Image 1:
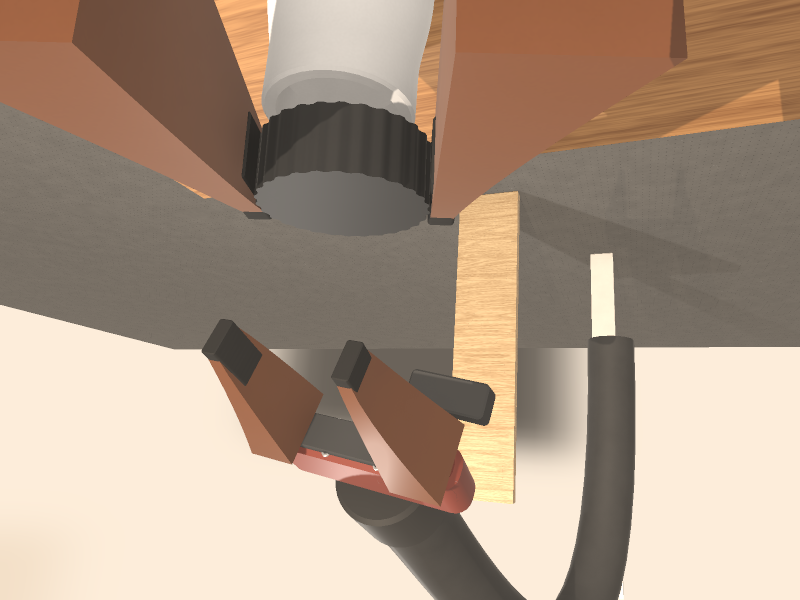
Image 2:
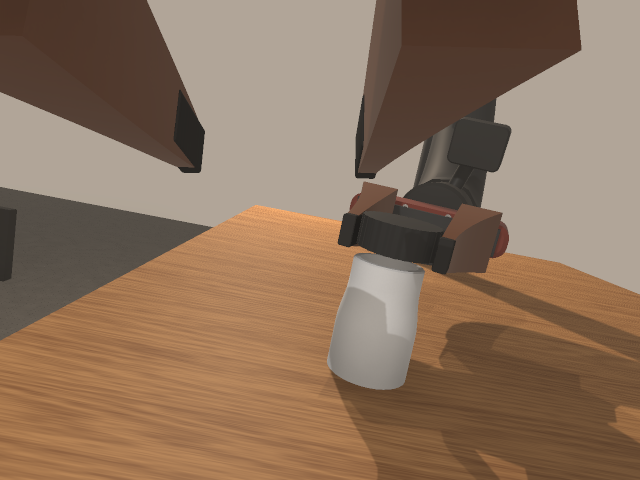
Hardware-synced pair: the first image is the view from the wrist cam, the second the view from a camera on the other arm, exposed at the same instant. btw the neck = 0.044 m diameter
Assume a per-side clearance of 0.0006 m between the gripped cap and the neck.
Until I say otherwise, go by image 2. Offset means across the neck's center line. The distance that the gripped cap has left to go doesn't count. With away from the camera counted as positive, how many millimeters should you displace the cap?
2.7 mm
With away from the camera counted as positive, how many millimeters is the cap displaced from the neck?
-2.7 mm
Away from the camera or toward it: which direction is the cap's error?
Toward the camera.
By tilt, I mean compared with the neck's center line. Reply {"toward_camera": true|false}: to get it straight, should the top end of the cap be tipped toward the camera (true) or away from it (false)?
{"toward_camera": false}
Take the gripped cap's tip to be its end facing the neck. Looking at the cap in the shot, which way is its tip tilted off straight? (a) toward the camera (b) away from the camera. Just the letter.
b
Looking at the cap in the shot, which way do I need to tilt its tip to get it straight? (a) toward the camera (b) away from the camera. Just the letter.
a
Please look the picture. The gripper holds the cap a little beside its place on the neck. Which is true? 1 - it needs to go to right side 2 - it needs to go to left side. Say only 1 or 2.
2
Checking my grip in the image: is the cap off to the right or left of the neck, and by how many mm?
Right, 2.5 mm
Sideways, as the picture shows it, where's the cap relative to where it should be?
Too far right
